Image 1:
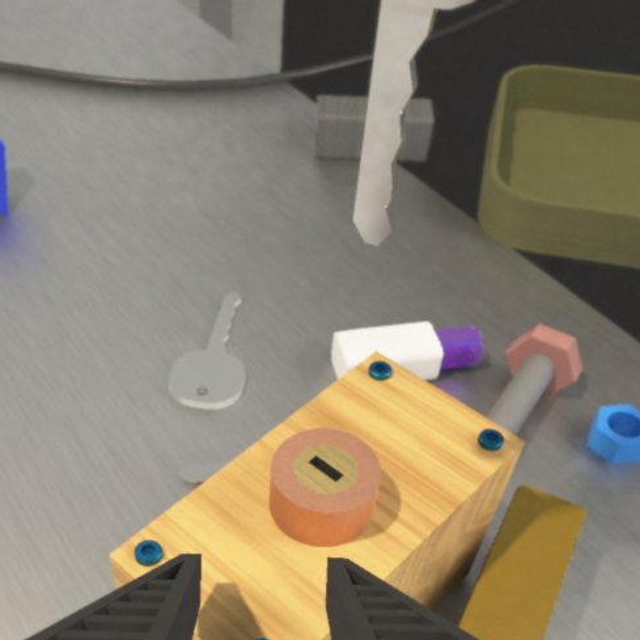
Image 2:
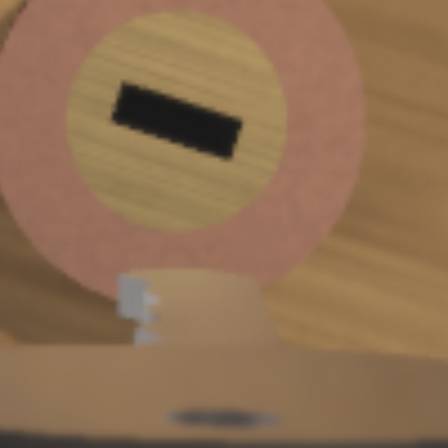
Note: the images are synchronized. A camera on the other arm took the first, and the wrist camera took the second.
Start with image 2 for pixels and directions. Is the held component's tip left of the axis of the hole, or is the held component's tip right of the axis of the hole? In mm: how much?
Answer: 1.3 mm left
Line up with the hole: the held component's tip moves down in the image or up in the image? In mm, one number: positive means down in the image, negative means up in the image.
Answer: -4.2
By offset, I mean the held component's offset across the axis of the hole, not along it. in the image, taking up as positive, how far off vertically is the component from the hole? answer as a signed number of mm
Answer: -4.2 mm
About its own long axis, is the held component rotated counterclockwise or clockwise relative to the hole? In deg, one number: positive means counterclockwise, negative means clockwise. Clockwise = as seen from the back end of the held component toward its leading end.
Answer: +17
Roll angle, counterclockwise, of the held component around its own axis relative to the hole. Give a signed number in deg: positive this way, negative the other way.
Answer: +17
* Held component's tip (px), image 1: (373, 241)
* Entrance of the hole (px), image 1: (325, 468)
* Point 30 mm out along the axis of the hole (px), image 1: (341, 352)
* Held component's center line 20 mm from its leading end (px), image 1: (394, 107)
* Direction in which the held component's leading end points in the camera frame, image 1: [-0.01, 0.61, 0.79]
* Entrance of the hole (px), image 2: (176, 121)
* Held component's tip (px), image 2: (178, 288)
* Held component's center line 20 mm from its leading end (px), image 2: (191, 342)
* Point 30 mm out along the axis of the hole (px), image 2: (193, 162)
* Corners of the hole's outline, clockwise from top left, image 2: (123, 80), (244, 120), (230, 161), (109, 122)
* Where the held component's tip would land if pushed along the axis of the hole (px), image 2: (154, 194)
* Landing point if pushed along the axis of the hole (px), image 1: (340, 456)
